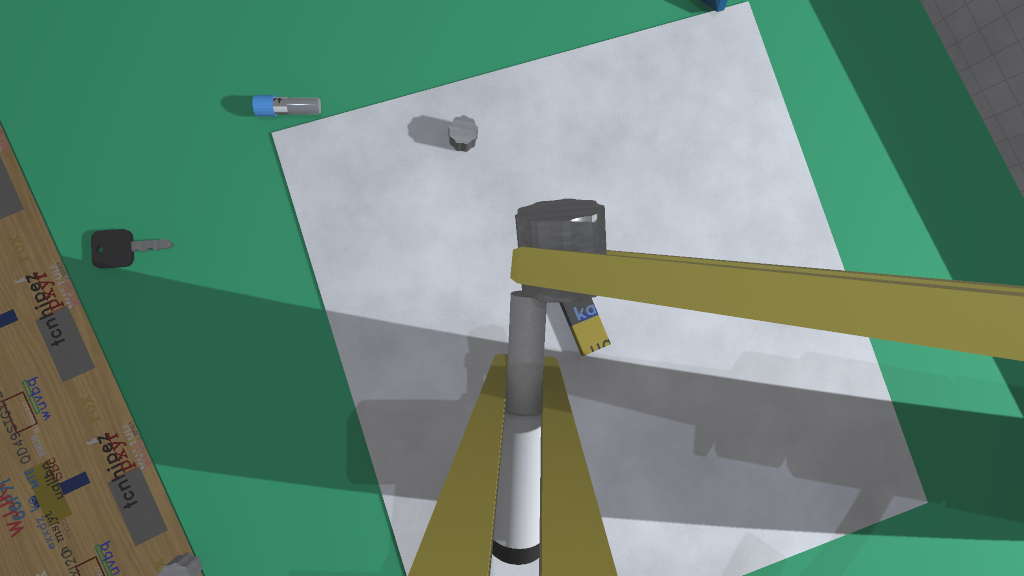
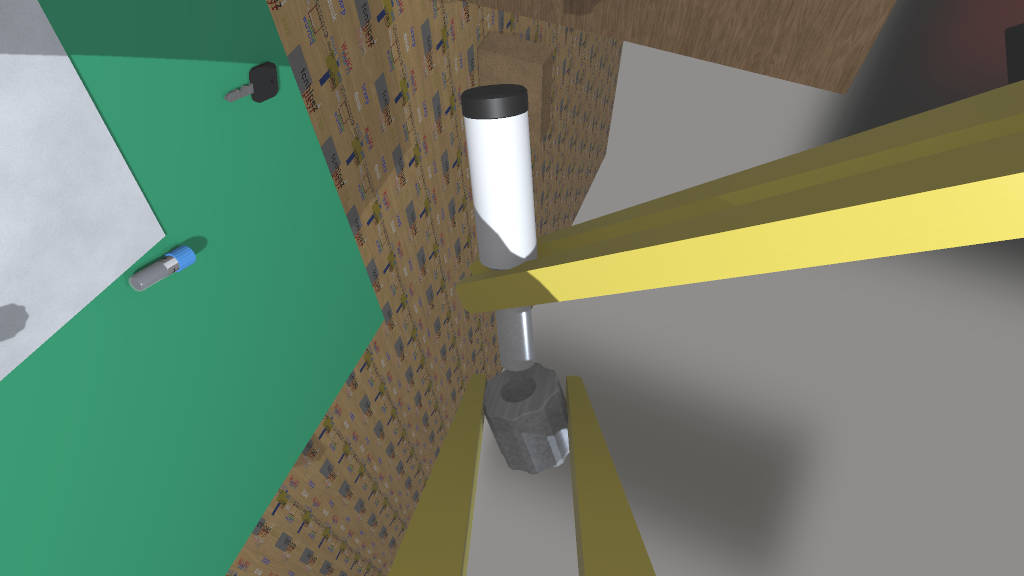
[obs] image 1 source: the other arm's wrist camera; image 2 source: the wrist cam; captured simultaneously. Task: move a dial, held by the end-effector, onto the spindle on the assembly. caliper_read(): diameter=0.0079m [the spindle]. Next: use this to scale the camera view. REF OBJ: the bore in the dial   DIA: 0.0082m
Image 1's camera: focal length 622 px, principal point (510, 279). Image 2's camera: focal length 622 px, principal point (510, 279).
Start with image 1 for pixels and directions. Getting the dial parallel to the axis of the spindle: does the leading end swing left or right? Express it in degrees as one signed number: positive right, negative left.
-7.0

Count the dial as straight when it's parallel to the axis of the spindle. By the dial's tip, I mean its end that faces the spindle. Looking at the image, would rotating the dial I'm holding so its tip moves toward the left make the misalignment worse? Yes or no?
No

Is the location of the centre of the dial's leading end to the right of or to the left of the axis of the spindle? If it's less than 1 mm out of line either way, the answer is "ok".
right

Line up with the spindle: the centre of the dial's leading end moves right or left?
left

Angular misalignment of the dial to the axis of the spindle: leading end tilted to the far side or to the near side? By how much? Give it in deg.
far side, 11.0 degrees

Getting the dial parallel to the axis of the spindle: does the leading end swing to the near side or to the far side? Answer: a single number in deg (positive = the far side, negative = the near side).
-11.0

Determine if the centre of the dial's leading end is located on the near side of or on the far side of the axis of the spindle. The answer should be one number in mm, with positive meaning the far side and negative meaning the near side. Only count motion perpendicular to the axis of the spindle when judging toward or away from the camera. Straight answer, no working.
-2

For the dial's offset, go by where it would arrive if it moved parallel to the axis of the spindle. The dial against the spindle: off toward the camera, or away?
toward the camera
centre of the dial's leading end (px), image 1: (564, 287)
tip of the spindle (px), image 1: (528, 294)
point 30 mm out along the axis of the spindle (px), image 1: (535, 152)
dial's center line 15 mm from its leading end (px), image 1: (559, 219)
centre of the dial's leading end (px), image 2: (518, 389)
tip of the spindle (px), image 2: (517, 361)
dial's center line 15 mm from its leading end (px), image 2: (536, 436)
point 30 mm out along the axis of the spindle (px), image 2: (526, 461)
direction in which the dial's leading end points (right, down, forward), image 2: [-0.29, -0.82, -0.49]
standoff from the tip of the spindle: 2 mm
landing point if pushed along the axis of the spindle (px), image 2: (517, 381)
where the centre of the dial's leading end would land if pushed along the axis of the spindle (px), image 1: (564, 297)

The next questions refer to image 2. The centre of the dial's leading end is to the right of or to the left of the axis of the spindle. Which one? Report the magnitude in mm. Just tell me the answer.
0 mm

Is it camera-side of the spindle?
Yes.

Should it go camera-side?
No.
